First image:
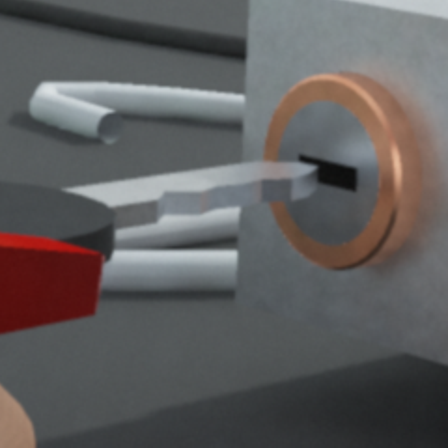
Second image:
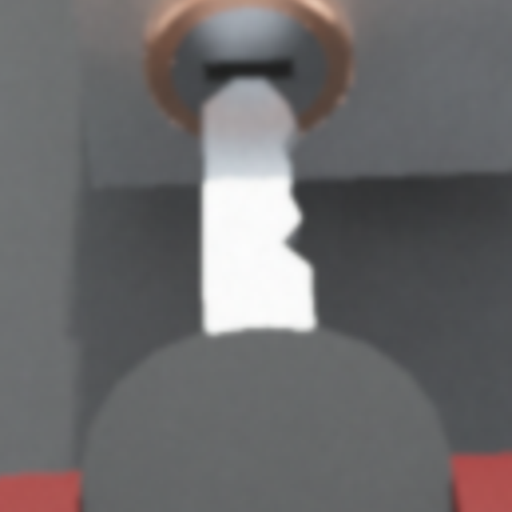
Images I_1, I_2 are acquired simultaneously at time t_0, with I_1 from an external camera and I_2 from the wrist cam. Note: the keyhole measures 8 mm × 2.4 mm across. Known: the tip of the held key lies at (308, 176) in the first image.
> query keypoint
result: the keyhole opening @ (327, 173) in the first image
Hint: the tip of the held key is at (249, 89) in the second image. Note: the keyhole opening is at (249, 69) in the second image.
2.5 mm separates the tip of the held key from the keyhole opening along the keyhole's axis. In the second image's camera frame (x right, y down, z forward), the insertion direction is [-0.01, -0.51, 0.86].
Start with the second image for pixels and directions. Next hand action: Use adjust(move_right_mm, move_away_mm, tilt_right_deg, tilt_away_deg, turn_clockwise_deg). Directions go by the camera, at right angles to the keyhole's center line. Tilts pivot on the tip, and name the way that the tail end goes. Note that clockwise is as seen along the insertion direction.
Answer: adjust(0.0, 0.0, 0, 0, 0)
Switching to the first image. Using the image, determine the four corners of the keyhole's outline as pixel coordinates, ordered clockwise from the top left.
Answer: (299, 153), (358, 167), (357, 192), (297, 178)
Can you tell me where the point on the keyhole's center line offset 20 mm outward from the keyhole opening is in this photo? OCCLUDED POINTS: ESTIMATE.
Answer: (167, 197)
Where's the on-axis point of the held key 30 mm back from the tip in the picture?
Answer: (56, 214)
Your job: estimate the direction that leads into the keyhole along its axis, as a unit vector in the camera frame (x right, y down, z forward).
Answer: [0.65, -0.03, 0.76]
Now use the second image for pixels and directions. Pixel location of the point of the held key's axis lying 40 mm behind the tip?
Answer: (266, 475)
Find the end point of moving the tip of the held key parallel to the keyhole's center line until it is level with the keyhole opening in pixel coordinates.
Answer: (249, 70)
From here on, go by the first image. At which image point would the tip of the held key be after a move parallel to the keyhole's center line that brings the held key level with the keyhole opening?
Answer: (327, 173)
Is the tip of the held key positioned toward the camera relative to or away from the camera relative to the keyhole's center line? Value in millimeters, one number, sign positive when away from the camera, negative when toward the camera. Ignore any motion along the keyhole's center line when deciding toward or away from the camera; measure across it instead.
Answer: 0
